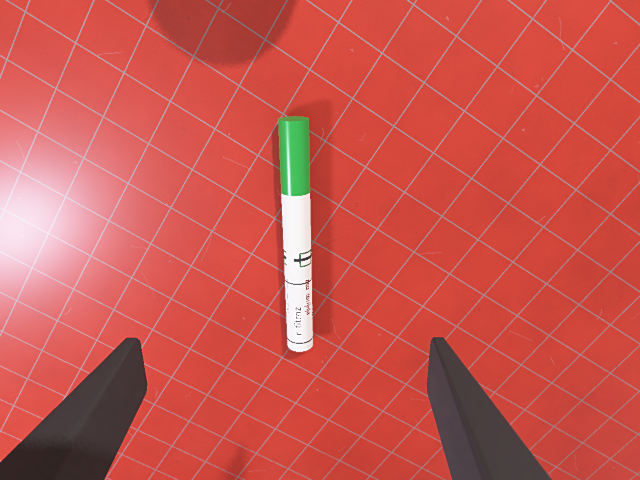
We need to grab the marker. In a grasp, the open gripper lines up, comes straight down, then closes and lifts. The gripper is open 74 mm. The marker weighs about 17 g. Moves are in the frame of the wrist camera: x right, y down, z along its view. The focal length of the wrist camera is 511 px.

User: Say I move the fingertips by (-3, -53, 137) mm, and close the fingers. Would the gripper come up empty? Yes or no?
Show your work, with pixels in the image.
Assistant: Open fingertips: (227, 199) and (367, 199)
Their height above the table: 23 mm
Way in: clear.
Between the pads: nothing. They close 6 mm short of it.
Answer: Yes

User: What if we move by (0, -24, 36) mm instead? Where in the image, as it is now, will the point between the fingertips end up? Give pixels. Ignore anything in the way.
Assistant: (293, 265)

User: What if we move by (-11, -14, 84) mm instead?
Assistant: (272, 283)

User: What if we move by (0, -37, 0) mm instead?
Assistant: (285, 219)

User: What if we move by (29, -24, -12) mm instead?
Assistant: (405, 272)

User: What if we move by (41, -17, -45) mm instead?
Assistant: (505, 324)

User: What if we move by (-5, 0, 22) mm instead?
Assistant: (275, 345)

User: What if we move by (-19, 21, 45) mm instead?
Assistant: (238, 391)
